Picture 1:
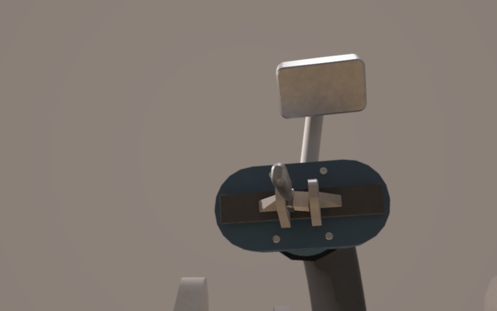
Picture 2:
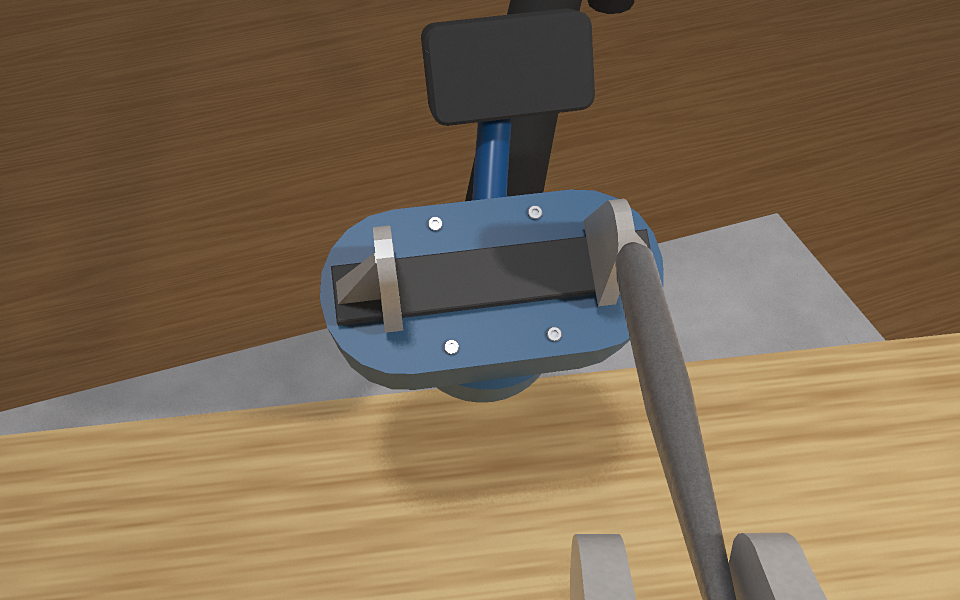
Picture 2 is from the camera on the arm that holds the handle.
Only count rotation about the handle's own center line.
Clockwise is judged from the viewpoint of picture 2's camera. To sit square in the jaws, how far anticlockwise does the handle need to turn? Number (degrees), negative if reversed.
-7
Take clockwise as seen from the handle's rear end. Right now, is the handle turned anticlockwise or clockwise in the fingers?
anticlockwise
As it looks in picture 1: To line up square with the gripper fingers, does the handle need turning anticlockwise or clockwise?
anticlockwise
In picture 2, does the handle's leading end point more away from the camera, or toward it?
away
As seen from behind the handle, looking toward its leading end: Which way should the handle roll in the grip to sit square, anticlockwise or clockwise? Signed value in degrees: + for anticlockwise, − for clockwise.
-7
